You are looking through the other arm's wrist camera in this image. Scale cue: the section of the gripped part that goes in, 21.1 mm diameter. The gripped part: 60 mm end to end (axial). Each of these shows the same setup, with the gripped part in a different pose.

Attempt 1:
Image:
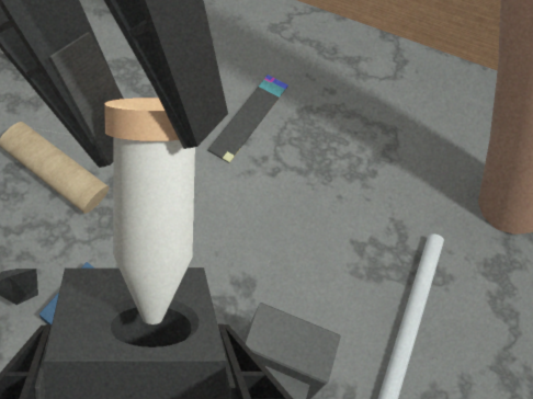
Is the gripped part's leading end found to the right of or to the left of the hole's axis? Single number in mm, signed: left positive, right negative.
0

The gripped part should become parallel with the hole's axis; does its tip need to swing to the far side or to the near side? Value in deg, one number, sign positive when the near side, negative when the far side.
-4

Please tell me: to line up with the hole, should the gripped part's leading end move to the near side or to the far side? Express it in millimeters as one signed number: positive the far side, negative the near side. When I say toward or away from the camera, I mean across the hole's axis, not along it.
0
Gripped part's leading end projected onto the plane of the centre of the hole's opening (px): (152, 320)
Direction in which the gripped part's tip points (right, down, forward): [0.00, 0.98, 0.22]

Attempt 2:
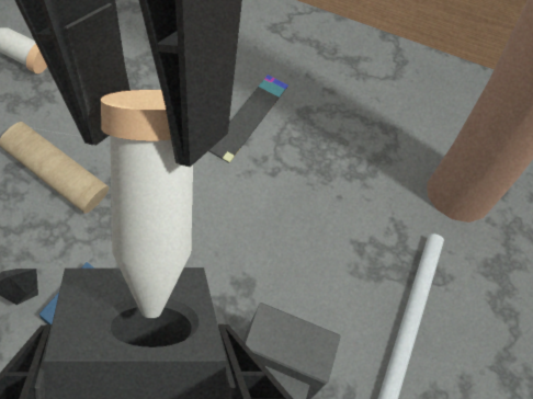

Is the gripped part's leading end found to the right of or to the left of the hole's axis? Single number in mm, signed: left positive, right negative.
0

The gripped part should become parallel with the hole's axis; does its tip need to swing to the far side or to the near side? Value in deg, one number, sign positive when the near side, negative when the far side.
0

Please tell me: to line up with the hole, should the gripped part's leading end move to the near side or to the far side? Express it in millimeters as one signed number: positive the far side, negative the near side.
0
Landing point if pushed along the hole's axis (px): (151, 320)
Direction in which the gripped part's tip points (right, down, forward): [0.01, 0.96, 0.29]

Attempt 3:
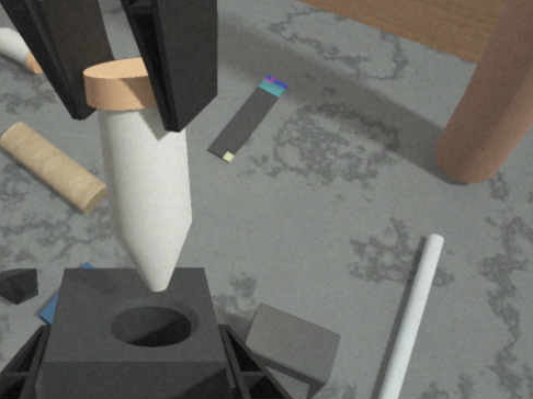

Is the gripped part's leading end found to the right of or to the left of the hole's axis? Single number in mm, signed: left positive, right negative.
-2

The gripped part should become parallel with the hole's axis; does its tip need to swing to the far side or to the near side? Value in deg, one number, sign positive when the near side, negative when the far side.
2

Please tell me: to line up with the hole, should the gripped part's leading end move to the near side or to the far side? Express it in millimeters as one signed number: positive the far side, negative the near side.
1
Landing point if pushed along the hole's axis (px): (157, 322)
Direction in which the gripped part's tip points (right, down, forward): [0.10, 0.94, 0.32]
